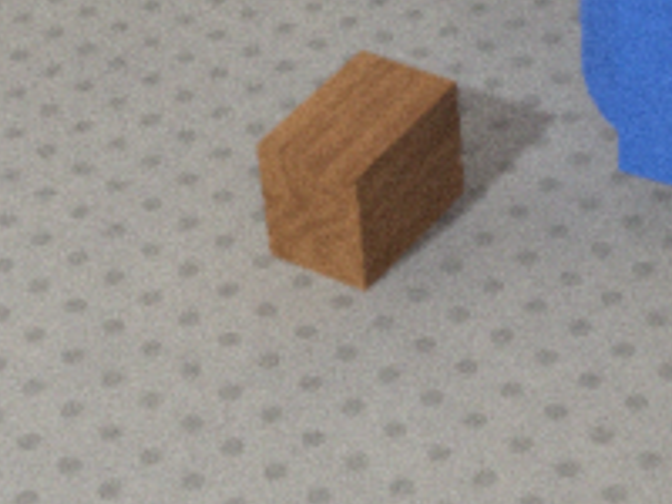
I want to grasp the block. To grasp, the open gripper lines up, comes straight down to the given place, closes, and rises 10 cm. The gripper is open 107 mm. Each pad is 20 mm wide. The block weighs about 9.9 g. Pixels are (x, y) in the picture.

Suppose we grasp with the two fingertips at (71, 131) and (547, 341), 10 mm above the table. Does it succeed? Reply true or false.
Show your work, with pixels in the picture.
Way in: clear.
The fingers overlap it by 15 mm from their tips.
Width at the pads: 20 mm
Once gripped, the pads press on it head-on.
Weight: about 9.9 g
Center of mass: (363, 168), 14 mm horizontally from the middle of where it's gripped
The pads can hold that.
Answer: true
